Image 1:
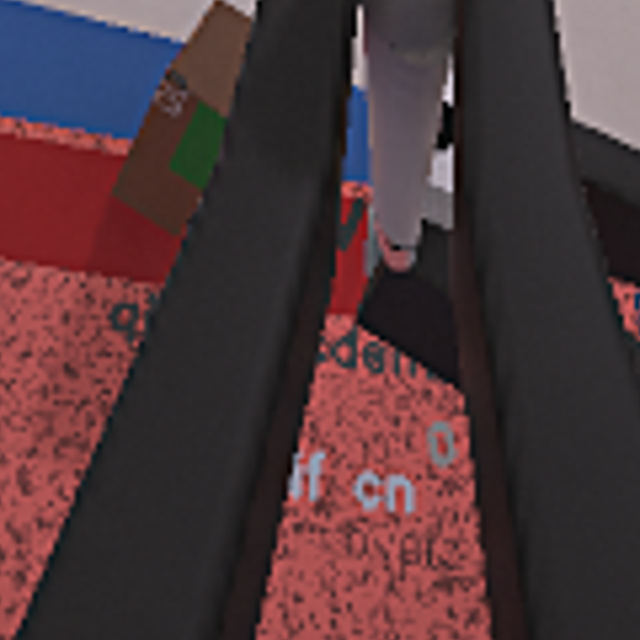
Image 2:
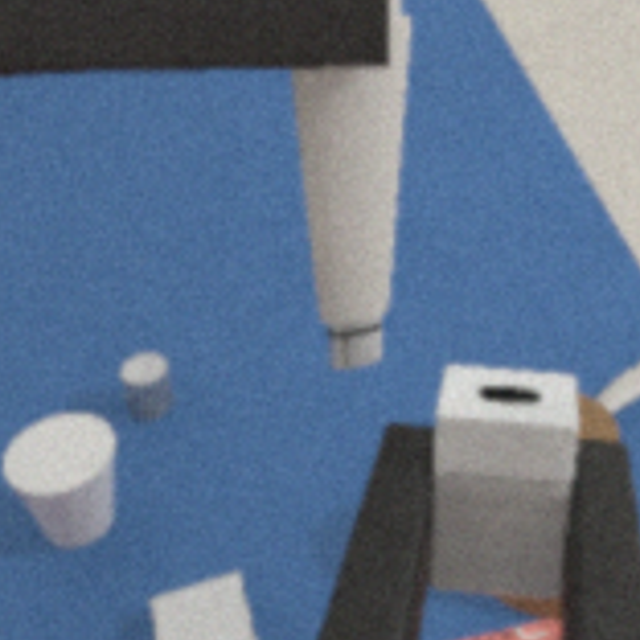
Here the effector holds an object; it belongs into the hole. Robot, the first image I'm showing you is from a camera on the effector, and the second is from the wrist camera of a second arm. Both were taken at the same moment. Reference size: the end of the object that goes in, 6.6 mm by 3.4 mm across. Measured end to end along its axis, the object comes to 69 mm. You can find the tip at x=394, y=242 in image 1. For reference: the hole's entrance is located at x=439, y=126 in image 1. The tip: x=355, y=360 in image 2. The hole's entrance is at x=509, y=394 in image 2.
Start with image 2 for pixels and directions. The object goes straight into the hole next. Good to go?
Not yet. Swing the object's tail end 2° right, pivoting on its tip. Twist it 40° clockwise, as seen from its tail end. Shift the object 18.0 mm right and 1.5 mm towards the camera. Then slide it straight in.
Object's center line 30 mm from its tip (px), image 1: x=403, y=67
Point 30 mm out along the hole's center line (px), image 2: x=528, y=143
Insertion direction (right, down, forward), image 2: [-0.06, 0.95, 0.29]
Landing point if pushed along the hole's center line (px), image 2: x=354, y=382
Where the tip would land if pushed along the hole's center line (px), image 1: x=393, y=257
